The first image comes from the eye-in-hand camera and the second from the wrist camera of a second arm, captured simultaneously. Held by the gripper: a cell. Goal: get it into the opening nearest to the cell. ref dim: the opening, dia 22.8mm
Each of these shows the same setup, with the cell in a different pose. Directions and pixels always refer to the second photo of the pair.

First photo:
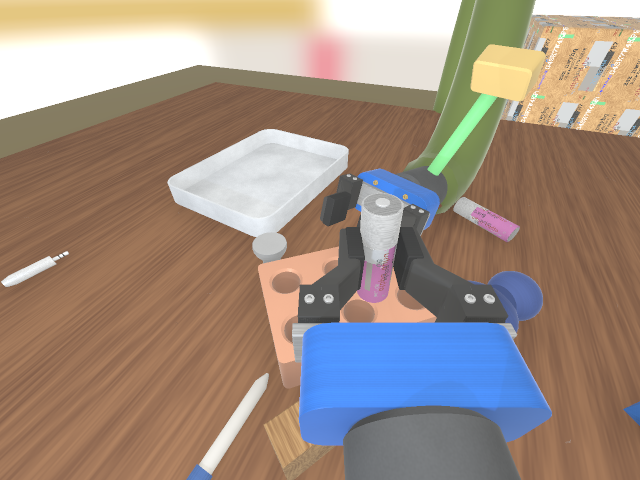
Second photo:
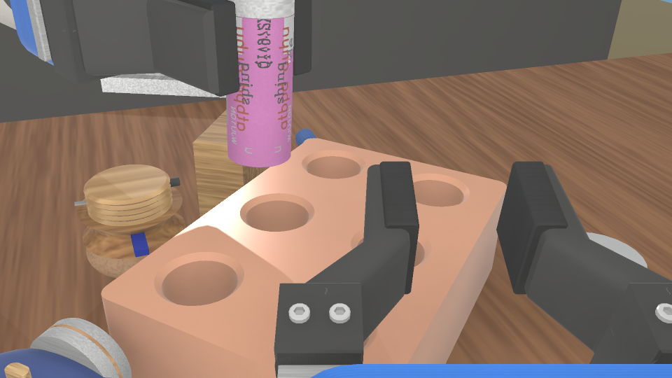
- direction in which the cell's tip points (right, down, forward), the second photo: [-0.05, 0.89, 0.45]
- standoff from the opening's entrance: 2.44 cm

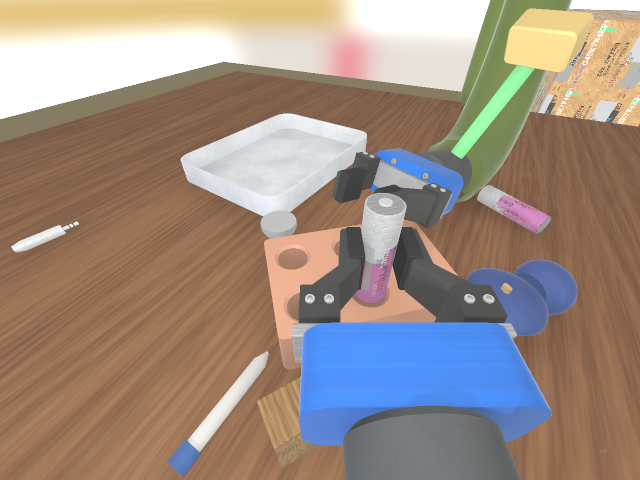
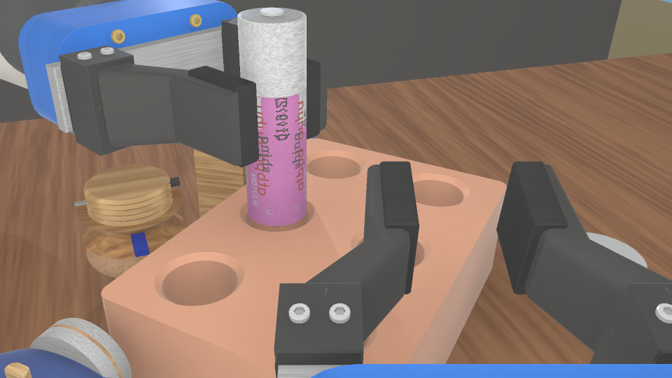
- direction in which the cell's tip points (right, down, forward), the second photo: [-0.02, 0.87, 0.48]
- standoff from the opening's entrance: 0.02 cm

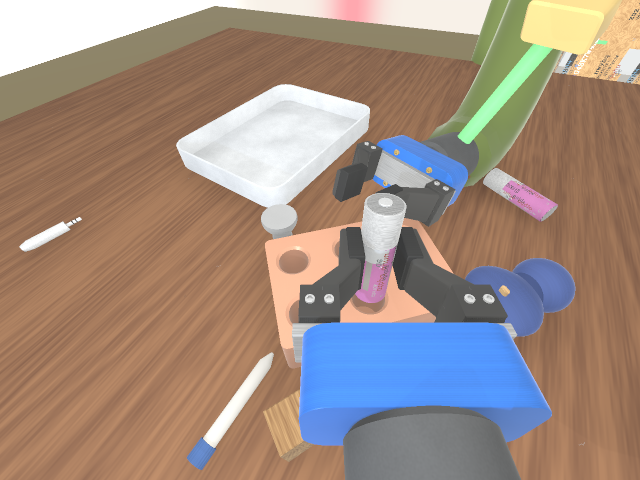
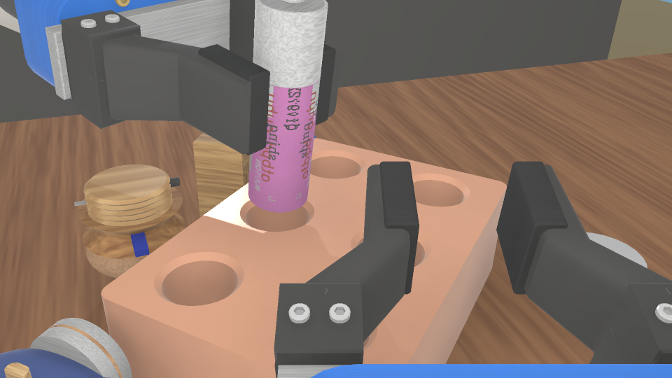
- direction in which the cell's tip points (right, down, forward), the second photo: [-0.11, 0.81, 0.57]
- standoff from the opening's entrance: 0.70 cm

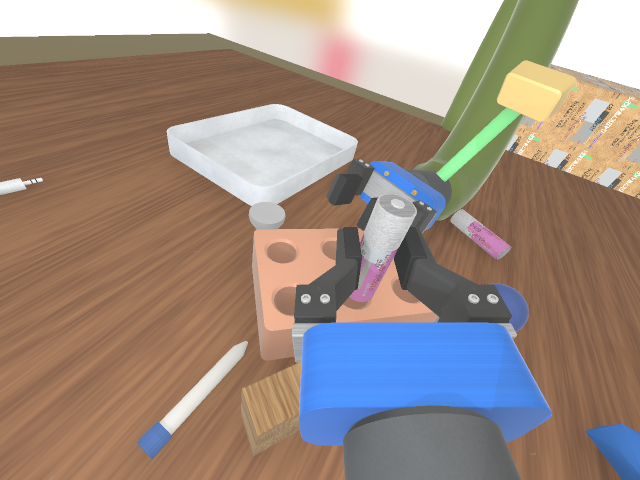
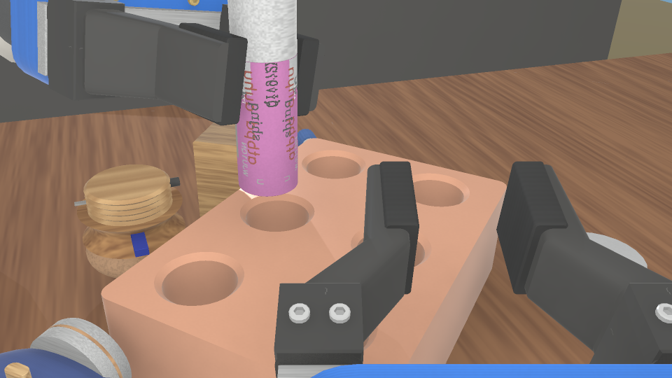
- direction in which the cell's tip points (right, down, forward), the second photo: [-0.02, 0.88, 0.48]
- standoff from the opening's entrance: 1.02 cm

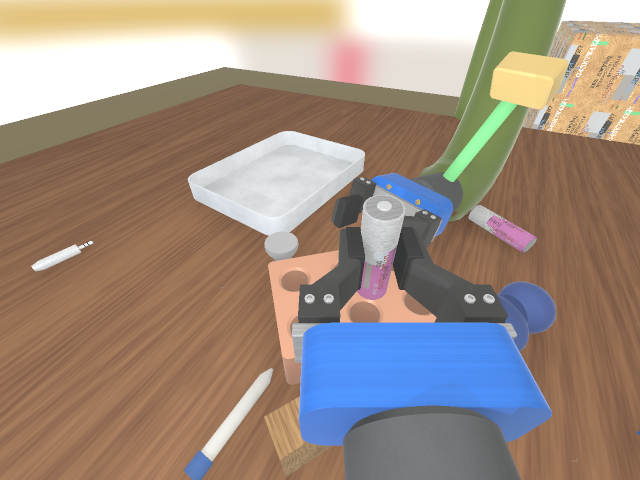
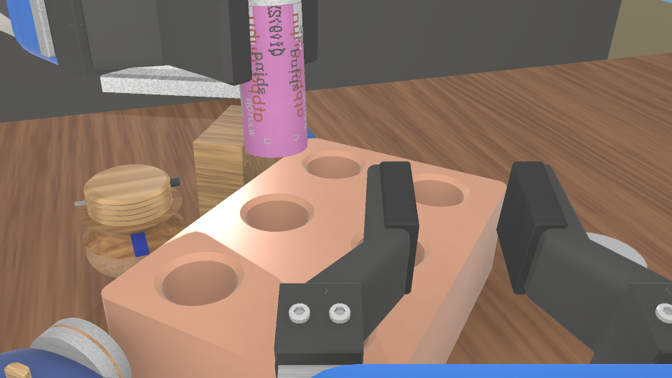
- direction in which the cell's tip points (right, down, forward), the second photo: [0.02, 0.91, 0.41]
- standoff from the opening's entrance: 2.67 cm

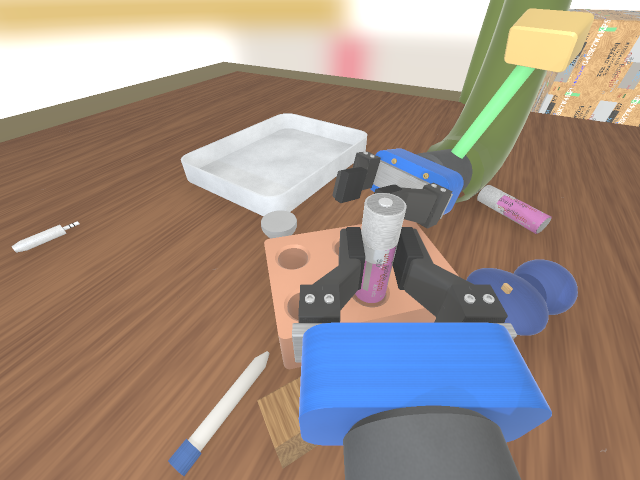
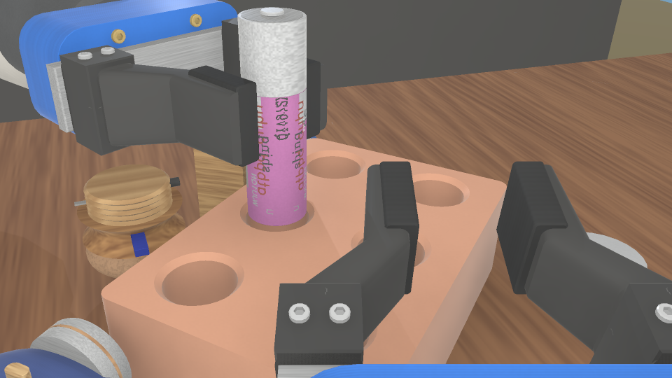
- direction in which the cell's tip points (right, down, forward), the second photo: [-0.02, 0.88, 0.48]
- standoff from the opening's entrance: 0.02 cm
